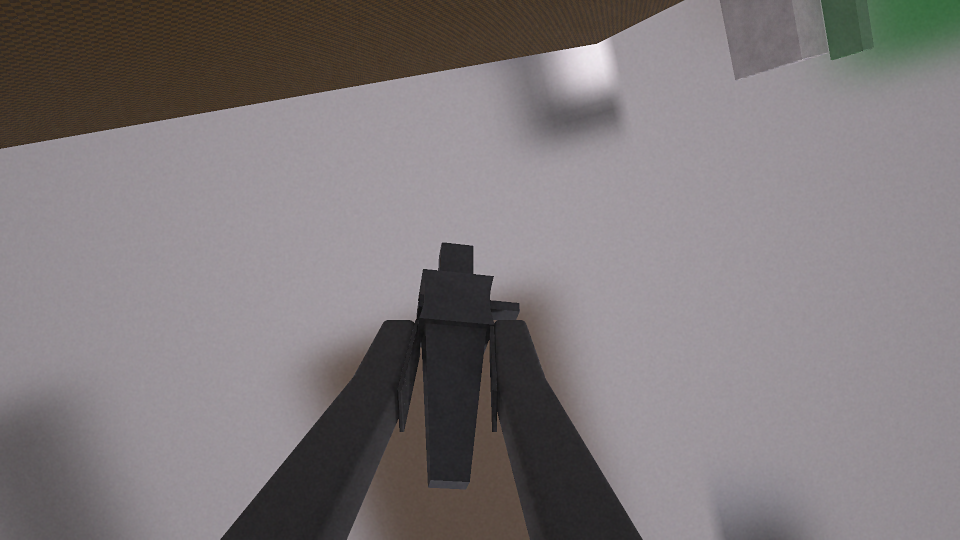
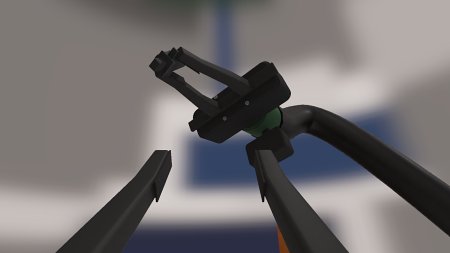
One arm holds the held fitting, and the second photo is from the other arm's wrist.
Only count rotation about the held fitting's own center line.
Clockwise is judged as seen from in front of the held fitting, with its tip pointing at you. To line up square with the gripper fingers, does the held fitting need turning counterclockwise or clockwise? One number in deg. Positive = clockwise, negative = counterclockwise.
10
